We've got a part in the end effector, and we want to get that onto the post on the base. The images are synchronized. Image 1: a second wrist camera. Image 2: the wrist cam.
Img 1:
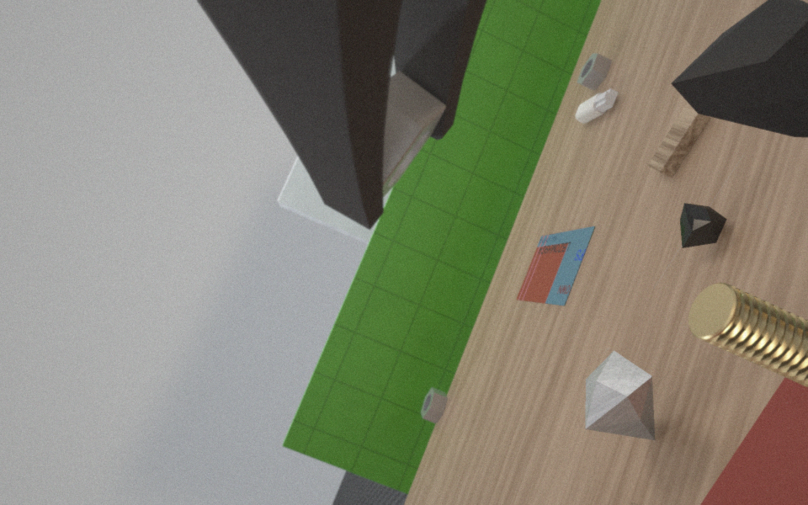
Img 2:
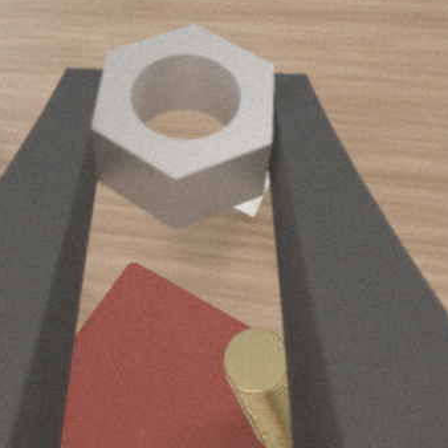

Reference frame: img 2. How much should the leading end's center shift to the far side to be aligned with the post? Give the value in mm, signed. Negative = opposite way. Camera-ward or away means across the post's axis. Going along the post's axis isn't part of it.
1.6

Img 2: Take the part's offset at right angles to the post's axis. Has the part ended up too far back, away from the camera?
No

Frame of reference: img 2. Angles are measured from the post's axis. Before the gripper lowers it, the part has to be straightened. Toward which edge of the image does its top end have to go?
Left

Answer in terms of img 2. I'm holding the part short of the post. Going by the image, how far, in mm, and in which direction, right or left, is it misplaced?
3.0 mm, right
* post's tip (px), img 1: (709, 309)
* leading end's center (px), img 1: (408, 158)
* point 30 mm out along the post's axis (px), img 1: (606, 262)
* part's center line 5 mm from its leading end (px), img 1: (392, 146)
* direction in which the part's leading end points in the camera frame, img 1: [0.80, 0.60, 0.01]
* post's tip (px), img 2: (255, 358)
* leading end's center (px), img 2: (184, 149)
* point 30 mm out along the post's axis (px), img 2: (230, 301)
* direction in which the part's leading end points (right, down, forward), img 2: [-0.02, 0.68, 0.74]
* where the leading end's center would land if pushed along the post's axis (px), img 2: (269, 359)
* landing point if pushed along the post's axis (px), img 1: (712, 297)

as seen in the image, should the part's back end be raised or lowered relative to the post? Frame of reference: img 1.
it should be lowered.
